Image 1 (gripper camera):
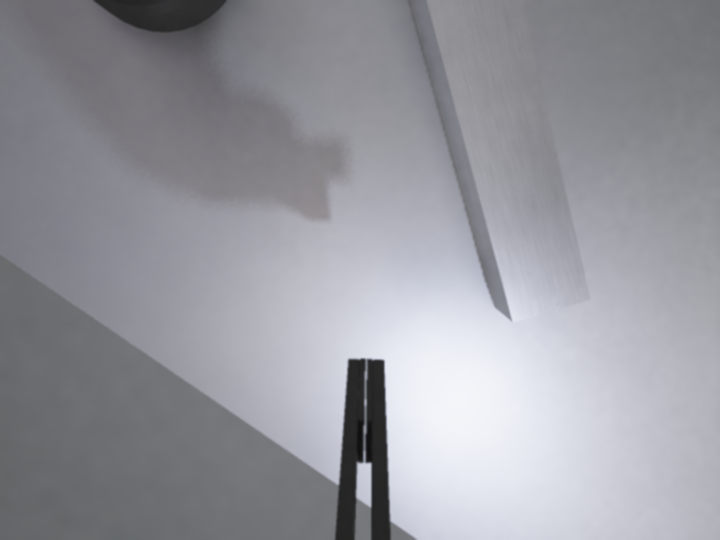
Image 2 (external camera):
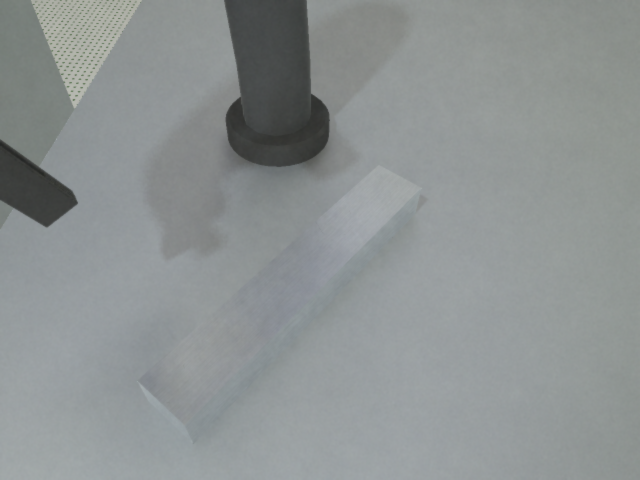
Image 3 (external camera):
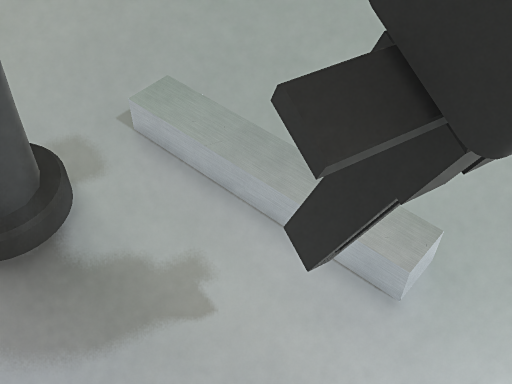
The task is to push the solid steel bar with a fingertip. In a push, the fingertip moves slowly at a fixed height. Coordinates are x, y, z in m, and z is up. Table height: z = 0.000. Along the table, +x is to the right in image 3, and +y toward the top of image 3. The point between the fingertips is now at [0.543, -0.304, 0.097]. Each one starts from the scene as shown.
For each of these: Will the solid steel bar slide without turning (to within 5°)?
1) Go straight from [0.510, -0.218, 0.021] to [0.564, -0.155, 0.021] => No
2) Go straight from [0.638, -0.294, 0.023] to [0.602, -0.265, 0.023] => Yes
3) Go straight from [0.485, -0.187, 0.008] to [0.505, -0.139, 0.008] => No
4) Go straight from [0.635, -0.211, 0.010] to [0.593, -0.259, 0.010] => No
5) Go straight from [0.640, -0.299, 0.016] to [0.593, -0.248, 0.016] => Yes
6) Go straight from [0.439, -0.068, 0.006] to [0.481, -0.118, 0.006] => Yes
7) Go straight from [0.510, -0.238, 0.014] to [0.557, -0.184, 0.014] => No
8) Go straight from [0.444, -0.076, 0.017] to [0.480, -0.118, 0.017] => Yes
